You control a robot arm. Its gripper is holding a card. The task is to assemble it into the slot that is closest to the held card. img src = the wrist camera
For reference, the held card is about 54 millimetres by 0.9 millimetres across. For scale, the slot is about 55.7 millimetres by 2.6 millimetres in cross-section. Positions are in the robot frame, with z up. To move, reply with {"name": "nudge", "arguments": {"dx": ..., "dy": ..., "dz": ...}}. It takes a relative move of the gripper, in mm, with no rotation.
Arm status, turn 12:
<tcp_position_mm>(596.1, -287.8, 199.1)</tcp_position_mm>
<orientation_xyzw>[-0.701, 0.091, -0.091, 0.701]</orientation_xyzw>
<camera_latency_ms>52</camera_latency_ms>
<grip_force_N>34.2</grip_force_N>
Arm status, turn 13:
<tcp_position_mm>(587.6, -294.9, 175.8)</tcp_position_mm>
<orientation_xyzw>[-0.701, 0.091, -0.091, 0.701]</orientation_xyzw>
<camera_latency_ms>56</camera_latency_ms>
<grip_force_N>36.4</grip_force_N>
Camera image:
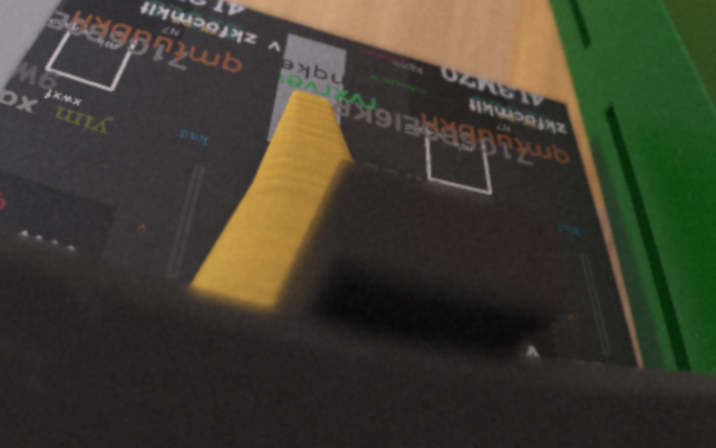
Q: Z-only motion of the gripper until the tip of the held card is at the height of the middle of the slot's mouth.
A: {"name": "nudge", "arguments": {"dx": 0.0, "dy": 0.0, "dz": -7.1}}
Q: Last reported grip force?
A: 36.4 N
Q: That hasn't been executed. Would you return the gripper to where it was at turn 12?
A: {"name": "nudge", "arguments": {"dx": 8.5, "dy": 7.1, "dz": 23.3}}
